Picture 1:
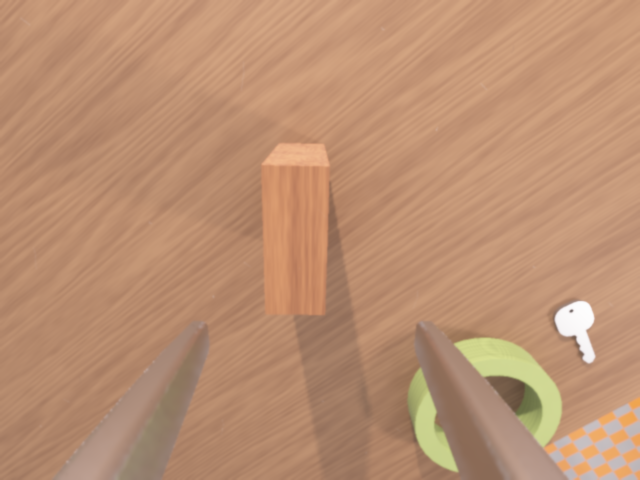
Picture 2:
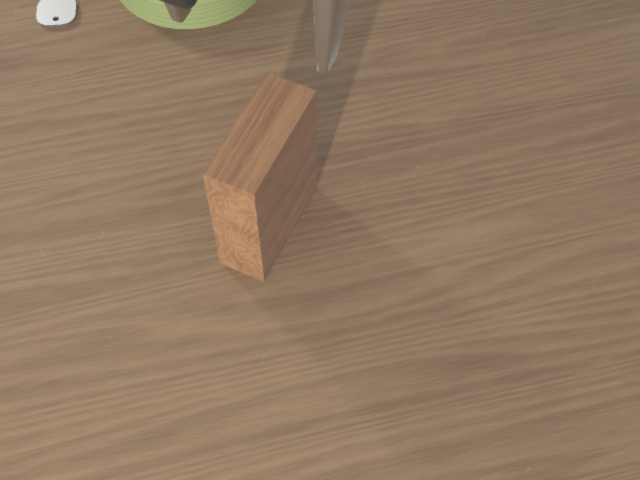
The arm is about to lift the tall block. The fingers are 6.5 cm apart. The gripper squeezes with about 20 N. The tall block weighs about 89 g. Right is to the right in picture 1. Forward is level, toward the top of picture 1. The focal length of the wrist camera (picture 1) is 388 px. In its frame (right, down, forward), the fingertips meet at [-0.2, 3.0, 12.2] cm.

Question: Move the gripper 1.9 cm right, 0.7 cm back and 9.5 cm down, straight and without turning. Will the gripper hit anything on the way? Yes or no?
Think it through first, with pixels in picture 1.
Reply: Path of the gripper's tip: [312, 335] to [347, 248]
Height above the table: 13.1 cm to 3.6 cm
After 6.1 cm, a finger hits the tall block at [265, 295].
Answer: Yes

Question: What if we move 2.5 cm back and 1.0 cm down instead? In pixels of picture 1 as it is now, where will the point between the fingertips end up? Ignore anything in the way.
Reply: [312, 379]

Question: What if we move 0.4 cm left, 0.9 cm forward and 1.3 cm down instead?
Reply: [301, 291]

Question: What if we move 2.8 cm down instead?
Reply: [312, 293]
